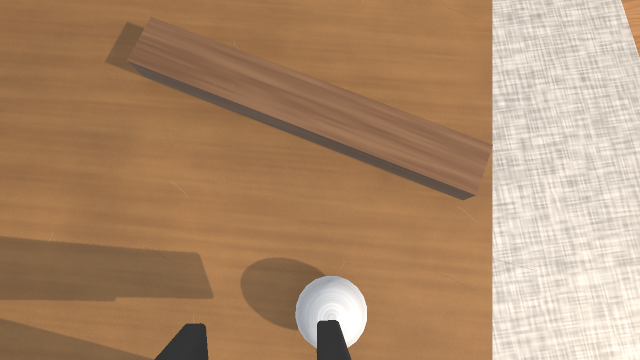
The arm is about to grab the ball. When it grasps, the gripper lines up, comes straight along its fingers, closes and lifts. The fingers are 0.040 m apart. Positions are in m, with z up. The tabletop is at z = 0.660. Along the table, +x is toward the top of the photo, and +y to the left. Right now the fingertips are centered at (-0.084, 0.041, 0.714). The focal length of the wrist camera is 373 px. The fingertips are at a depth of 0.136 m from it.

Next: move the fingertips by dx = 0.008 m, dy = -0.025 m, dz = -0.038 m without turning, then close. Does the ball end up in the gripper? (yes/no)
yes
